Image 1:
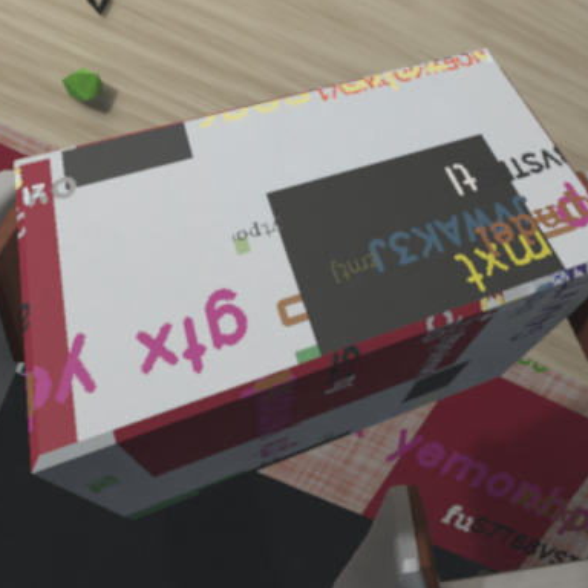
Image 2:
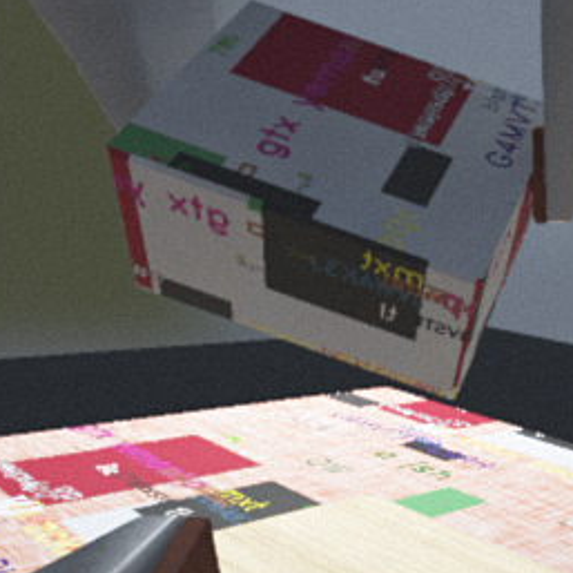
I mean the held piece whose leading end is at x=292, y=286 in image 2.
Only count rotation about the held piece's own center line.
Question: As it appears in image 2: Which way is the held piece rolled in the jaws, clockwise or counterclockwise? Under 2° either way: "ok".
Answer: clockwise
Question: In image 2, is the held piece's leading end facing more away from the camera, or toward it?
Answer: toward
